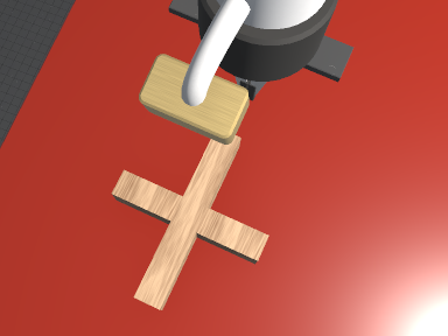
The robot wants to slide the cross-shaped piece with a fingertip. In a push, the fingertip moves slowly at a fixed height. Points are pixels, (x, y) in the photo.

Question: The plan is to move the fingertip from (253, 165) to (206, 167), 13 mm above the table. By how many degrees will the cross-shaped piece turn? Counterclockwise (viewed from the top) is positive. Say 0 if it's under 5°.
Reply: 17
